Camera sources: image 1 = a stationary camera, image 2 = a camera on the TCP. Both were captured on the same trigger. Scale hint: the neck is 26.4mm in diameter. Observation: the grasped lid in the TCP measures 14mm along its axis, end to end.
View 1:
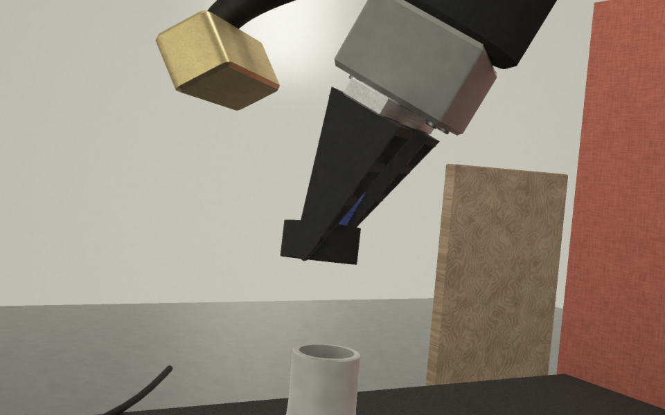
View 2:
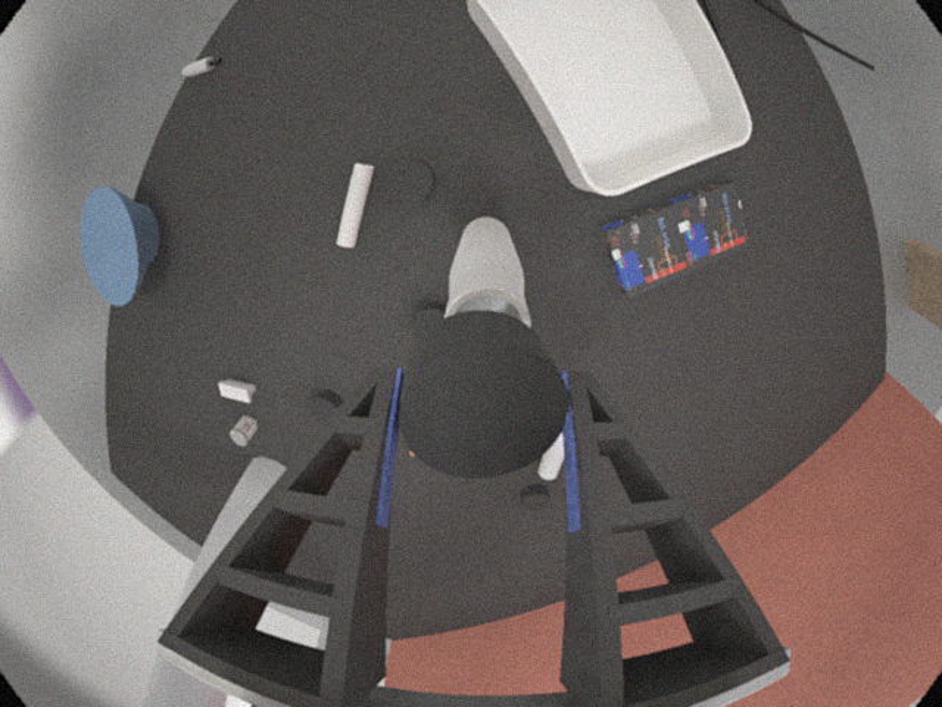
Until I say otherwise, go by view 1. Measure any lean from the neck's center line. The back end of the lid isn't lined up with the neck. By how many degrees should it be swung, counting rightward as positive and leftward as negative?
-1.6°

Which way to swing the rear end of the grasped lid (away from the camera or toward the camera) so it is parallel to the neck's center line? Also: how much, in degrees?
7.7 degrees toward

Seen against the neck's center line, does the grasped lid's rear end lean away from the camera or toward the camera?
Away

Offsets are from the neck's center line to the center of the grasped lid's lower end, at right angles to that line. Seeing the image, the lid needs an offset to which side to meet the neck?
The right

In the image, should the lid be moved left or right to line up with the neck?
Right

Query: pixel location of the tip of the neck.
(326, 351)

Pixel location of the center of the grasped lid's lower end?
(318, 260)

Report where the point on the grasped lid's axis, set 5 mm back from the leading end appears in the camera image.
(319, 247)

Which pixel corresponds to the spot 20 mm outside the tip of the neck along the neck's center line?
(330, 300)

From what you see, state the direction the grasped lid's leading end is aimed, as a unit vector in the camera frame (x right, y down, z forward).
[-0.11, 0.99, -0.08]

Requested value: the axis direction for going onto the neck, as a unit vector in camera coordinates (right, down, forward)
[-0.08, 0.99, 0.06]

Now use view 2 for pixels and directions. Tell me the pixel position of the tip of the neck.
(487, 329)

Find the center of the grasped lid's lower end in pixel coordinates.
(477, 377)

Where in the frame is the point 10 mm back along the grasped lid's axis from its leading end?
(483, 407)

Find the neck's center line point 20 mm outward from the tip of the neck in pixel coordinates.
(487, 363)

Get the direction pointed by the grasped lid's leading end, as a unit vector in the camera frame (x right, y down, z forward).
[-0.10, -0.48, 0.87]

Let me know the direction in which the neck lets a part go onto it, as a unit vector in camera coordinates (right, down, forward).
[0.04, -0.49, 0.87]

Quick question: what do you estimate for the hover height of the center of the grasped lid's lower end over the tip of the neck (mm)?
35.1

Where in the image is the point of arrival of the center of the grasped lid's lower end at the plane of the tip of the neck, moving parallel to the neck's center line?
(480, 311)

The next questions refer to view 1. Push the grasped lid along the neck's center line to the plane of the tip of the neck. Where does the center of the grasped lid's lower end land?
(310, 350)

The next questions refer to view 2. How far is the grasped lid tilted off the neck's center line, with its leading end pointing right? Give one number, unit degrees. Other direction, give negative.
-7.9

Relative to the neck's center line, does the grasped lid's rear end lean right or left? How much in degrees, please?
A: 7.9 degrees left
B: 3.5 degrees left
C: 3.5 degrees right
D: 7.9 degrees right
D

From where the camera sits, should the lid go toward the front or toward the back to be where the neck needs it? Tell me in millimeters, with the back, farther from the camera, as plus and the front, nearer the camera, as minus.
+5.7 mm
